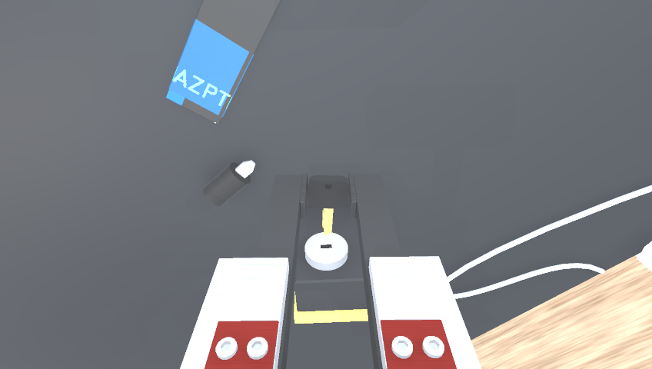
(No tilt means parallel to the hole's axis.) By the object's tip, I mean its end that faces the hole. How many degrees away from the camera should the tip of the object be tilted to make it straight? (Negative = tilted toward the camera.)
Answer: -11°
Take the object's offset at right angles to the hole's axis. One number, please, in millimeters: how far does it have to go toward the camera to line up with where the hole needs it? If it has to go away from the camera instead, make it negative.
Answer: -1.6 mm
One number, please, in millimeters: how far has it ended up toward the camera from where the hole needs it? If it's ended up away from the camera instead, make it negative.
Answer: +1.6 mm
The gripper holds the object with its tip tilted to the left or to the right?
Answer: The tip is tilted to the left.
